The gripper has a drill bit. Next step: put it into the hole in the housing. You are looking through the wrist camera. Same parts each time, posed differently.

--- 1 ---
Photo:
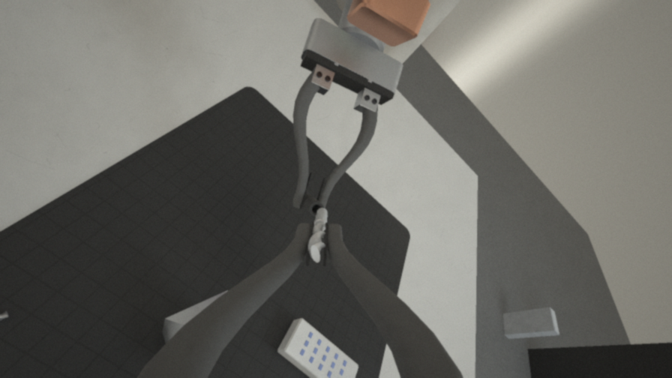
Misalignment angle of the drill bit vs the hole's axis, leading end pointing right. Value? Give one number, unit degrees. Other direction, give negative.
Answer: 16
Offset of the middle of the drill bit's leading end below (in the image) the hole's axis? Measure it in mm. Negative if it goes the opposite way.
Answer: -3
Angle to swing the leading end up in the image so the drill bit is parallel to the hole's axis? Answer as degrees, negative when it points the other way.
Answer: 3
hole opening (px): (316, 209)
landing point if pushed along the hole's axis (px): (314, 205)

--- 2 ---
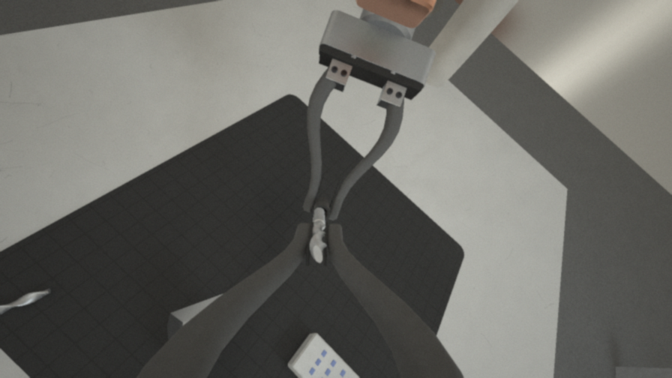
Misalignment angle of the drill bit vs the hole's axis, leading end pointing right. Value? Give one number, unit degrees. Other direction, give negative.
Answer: 0
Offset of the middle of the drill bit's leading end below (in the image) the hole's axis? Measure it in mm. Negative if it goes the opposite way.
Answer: -2
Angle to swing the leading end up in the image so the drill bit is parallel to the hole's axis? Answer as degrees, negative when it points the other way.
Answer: 0
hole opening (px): (321, 213)
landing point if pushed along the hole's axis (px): (319, 211)

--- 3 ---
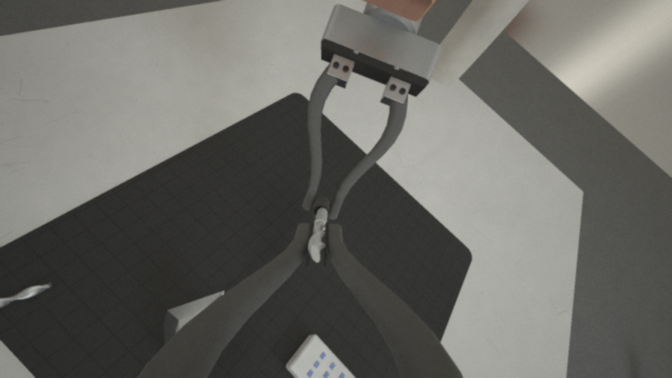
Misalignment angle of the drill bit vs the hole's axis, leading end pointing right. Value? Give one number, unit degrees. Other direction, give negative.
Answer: 0
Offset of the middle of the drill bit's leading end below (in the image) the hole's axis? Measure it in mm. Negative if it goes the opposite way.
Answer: 0
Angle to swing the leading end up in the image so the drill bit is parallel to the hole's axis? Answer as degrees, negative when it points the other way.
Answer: 0
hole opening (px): (320, 212)
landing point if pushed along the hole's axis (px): (322, 212)

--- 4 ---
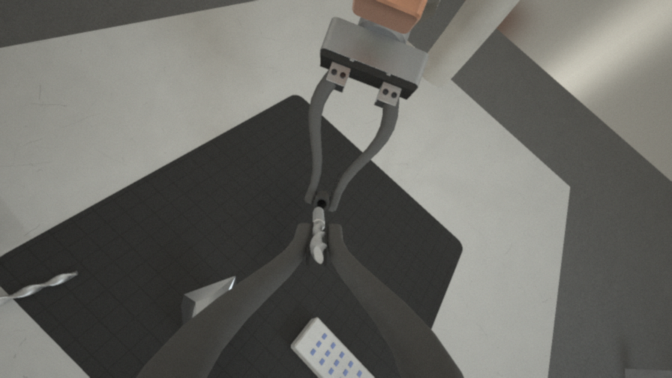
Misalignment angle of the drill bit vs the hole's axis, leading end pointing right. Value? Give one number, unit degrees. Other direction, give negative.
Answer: -2
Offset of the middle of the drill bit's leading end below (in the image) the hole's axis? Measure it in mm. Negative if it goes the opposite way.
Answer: 2
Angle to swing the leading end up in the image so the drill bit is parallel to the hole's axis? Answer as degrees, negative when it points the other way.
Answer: -1
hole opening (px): (321, 204)
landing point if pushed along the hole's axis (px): (319, 206)
